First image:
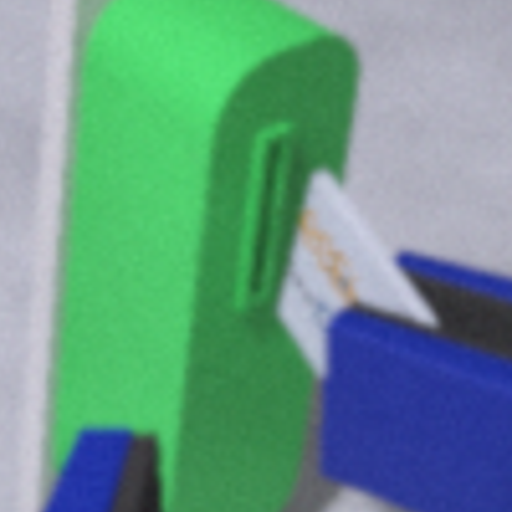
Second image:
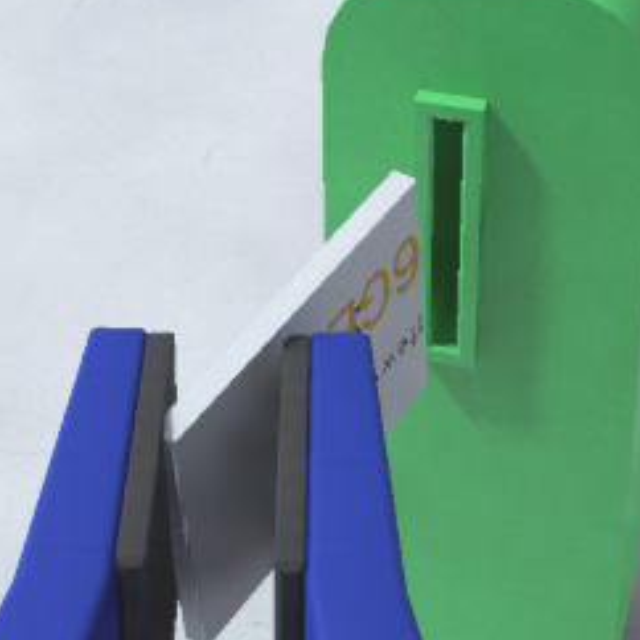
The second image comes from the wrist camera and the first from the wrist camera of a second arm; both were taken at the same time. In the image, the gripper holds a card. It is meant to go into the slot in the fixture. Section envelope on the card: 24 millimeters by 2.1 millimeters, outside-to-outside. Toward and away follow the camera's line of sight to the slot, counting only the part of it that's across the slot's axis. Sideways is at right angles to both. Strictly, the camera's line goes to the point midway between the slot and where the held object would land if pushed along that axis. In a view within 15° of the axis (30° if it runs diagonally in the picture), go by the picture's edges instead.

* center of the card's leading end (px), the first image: [301, 242]
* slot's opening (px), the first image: [268, 221]
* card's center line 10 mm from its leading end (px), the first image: [335, 291]
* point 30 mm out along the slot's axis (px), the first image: [434, 327]
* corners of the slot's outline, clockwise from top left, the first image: [272, 146], [285, 141], [264, 292], [251, 298]
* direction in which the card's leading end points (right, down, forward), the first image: [-0.44, -0.59, 0.68]
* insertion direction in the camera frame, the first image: [-0.72, -0.42, 0.56]
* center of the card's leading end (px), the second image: [412, 280]
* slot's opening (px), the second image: [445, 239]
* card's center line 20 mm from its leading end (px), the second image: [272, 439]
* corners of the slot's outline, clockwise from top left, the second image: [433, 119], [462, 124], [456, 352], [428, 346]
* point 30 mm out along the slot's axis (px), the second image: [353, 479]
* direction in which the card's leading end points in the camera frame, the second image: [0.61, -0.54, 0.58]
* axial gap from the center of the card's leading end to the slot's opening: 7.3 mm
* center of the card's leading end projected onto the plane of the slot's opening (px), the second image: [432, 228]
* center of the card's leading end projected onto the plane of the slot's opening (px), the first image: [263, 218]

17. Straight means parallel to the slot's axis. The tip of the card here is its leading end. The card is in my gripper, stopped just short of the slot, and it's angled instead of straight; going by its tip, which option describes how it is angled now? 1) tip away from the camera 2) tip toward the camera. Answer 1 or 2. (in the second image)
2

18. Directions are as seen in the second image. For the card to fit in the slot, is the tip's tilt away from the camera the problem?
No

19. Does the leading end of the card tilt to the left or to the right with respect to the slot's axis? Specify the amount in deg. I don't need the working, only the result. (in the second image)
16 degrees right

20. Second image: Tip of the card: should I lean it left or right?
Left.

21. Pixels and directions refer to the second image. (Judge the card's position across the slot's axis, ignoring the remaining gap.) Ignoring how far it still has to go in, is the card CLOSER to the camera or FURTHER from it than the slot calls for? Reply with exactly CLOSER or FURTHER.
CLOSER

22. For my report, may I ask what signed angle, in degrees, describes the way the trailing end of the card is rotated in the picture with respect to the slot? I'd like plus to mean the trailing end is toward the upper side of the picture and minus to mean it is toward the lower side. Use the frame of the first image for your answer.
-17°

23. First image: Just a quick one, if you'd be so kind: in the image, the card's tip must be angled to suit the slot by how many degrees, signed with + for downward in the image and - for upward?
+17°
